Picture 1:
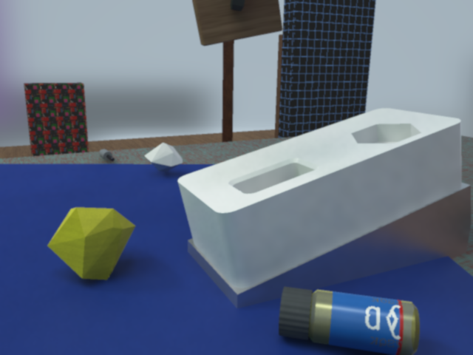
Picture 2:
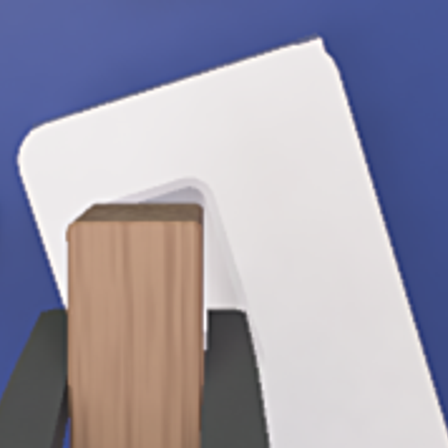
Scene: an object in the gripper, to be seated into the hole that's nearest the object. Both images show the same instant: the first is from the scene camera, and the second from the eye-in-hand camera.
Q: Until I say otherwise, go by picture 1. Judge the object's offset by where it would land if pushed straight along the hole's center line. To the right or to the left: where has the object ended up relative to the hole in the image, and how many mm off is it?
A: To the left, 4 mm

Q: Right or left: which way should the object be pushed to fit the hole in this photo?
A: It should be pushed to the right.

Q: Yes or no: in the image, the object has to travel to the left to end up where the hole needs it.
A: No

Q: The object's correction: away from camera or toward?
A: Away from the camera.

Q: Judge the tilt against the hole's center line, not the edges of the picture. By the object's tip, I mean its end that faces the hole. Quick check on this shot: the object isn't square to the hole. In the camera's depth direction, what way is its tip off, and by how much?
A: Toward the camera, 2°

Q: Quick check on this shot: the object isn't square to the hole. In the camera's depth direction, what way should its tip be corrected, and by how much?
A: Away from the camera, 2°
